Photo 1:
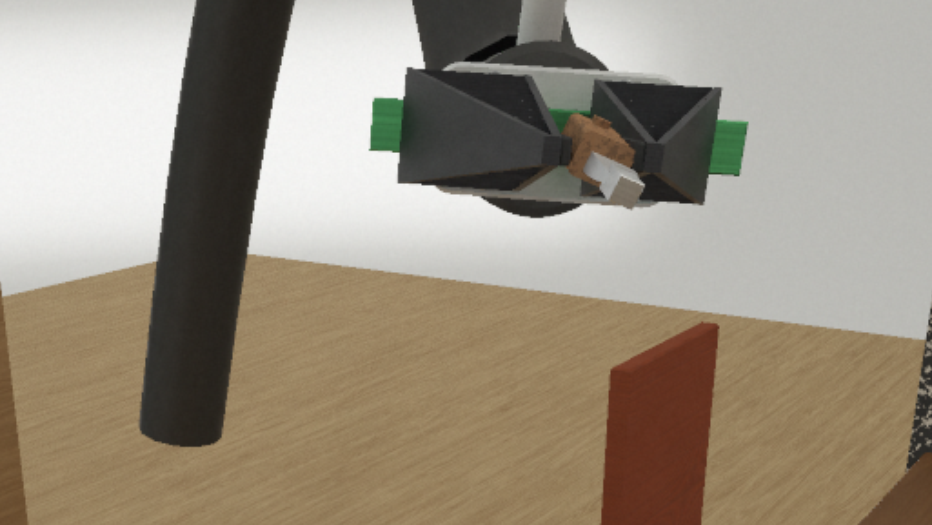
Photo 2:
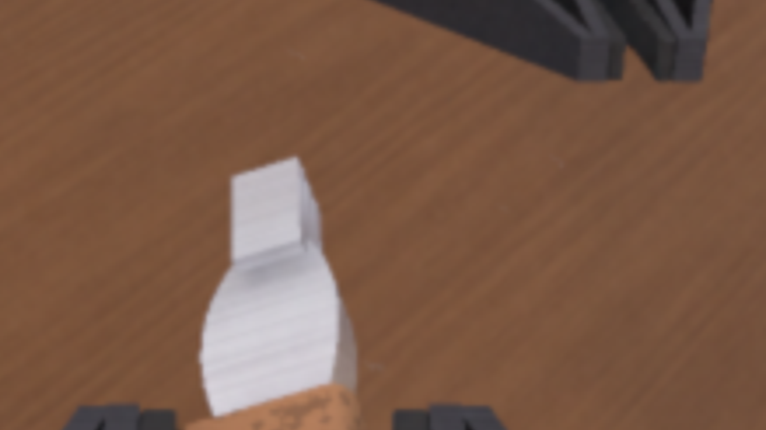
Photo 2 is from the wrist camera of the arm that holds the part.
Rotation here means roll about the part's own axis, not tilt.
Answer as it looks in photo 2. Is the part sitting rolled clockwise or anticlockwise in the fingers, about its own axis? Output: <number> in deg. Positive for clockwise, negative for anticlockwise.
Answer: -19
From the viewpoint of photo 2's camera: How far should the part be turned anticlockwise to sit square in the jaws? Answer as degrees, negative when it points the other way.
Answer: -19
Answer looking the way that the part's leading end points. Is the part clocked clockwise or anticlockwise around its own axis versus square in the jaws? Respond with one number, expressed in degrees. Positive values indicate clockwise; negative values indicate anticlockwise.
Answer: -19
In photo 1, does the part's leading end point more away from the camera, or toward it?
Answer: toward
